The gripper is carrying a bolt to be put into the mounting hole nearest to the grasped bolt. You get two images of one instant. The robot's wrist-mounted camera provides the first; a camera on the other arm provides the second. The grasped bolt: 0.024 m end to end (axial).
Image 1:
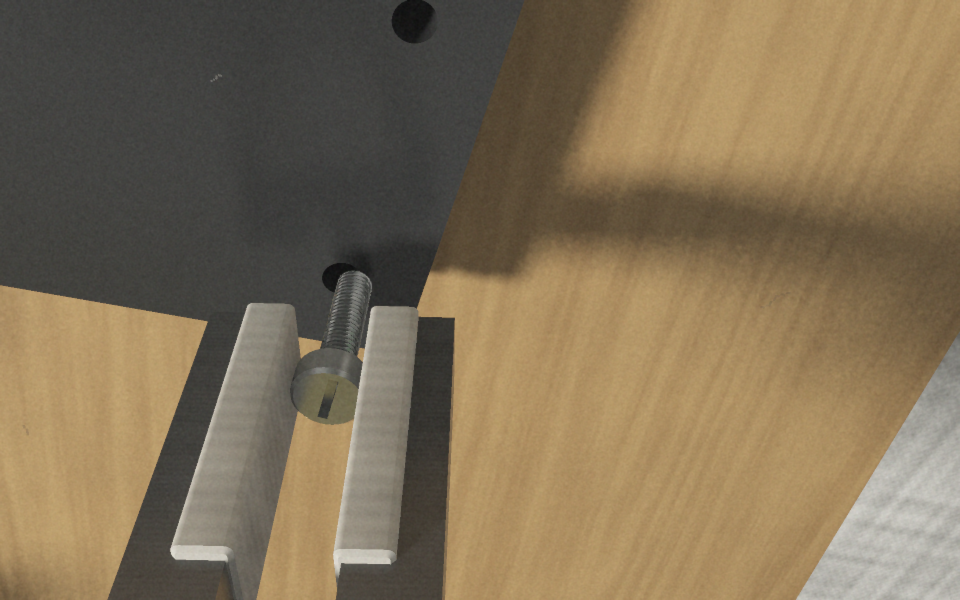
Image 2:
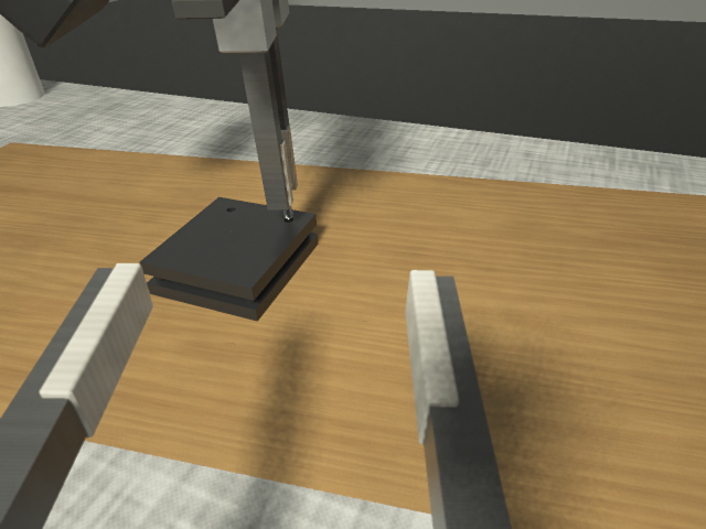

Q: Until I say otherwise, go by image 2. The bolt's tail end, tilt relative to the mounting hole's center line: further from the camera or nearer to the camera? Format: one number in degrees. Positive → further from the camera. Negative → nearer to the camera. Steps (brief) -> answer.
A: If it were straight, the bolt would be seen about 60° from end-on
It's seen about 53° from end-on
Its tail end leans 60 - 53 = 7° nearer to the camera, so its tip points further from the camera
So: -7

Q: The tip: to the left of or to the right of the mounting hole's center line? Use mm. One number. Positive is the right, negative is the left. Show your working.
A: Tip at [289, 216], mounting hole at [288, 220]
Gap along the axis ≈ 1.4 mm
Pushed straight in, it lands at [289, 218]
Its miss has a component of 0.8 px to the right
Scale that way ≈ 1.71 px/mm
Offset = 0.8 / 1.71 = 0.5 mm
So: 0.5

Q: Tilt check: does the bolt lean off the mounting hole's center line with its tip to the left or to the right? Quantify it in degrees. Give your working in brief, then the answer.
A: Tip at [289, 216]
10 mm back along its center line: [286, 202]
If it were straight, that would be at [287, 201]
The difference has a component of 0.9 px to the left
At about 1.74 px/mm, that's 0.9 / 1.74 = 0.5 mm
Its tail end leans asin(0.5 / 10) = 3° that way, so its tip points to the right
So: right, 3°

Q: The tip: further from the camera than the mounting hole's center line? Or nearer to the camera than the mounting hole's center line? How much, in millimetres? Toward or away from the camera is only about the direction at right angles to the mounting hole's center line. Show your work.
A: Image 2: tip at [289, 216], mounting hole at [288, 220]
Image 1: tip at [355, 283], mounting hole at [341, 278]
Let g be the gap along the axis, d the offset away from image 2's camera, and s the offset to the right in image 2
s ≈ 0.4 mm
In image 2 it looks 2.2 mm out along the axis: 0.86 g + 0.51 d = 2.2
In image 1 it looks 1.9 mm across the axis (right is positive): 0.95 d + 0.32 s = 1.9
Solving: g = 1.5 mm, d = 1.9 mm
So: further, 1.9 mm

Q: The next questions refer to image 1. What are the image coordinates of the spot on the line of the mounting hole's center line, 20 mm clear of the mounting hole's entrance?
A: [339, 372]

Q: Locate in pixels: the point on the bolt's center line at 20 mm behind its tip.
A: [333, 377]

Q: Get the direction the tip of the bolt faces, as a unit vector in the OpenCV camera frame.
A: [0.03, -0.60, 0.80]

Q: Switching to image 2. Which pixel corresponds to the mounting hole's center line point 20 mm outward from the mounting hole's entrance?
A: [285, 189]

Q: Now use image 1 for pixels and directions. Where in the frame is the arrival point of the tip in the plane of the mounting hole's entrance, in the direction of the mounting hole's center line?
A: [355, 277]
